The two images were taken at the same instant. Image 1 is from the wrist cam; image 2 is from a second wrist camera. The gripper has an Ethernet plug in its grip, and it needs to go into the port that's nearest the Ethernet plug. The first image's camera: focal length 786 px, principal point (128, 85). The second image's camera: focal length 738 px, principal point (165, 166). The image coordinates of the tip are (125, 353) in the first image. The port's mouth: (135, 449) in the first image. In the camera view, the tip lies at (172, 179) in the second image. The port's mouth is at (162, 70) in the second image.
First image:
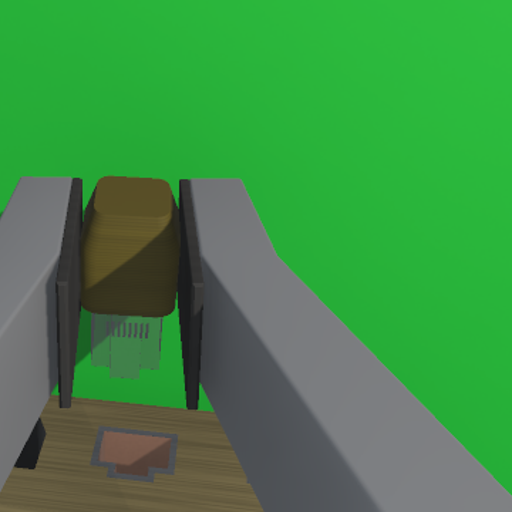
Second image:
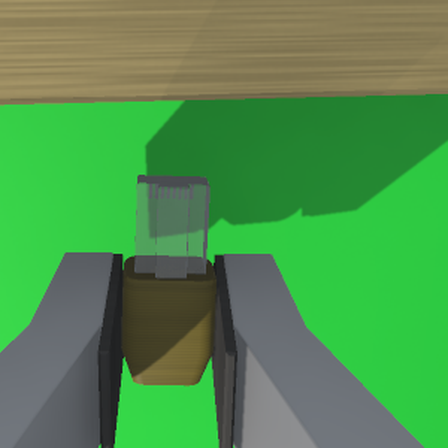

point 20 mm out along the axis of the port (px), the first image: (136, 354)
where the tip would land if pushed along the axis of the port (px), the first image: (124, 442)
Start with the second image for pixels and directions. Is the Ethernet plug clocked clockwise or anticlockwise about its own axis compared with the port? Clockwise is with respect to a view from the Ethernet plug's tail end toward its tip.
anticlockwise
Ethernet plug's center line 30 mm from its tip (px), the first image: (131, 215)
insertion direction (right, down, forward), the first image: [-0.01, 0.95, 0.30]
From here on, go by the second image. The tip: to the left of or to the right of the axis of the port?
right
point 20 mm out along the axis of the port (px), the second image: (160, 191)
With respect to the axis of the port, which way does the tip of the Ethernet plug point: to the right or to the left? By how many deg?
right, 1°
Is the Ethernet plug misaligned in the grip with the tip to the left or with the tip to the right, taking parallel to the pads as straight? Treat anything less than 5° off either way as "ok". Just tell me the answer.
ok
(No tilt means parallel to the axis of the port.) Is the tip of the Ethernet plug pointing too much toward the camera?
No
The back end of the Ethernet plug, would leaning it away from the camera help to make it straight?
Yes
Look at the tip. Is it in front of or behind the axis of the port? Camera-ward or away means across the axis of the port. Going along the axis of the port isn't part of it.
behind
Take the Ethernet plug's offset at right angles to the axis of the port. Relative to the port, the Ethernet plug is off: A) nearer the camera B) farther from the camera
B
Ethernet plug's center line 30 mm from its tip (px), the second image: (166, 351)
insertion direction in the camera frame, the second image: [0.01, -0.92, -0.38]
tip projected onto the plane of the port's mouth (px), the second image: (174, 67)
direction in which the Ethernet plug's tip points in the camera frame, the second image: [0.04, -0.98, -0.20]
